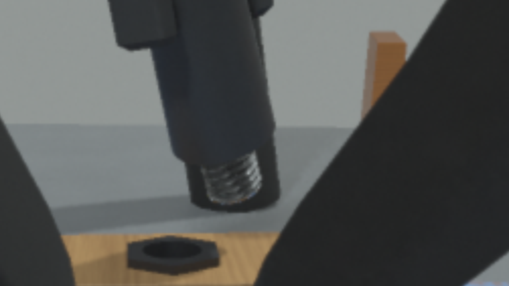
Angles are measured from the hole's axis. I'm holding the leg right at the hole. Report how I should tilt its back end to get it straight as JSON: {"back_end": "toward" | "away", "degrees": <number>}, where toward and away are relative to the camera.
{"back_end": "away", "degrees": 17.9}
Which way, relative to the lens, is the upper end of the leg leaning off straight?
Toward the lens
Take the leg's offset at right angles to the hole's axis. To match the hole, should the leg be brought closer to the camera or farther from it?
Closer
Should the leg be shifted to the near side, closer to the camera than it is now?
Yes
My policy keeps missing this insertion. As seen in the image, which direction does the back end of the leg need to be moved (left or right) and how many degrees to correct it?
Right, 13.5 degrees
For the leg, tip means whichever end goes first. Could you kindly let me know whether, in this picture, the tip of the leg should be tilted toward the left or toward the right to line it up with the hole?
The tip should be tilted toward the left.
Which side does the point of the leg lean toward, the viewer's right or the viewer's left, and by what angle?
The viewer's right, 13.5°
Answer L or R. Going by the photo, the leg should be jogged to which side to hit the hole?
L
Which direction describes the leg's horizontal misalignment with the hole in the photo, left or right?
Right
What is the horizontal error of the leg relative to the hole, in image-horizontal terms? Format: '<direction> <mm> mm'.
right 17.4 mm
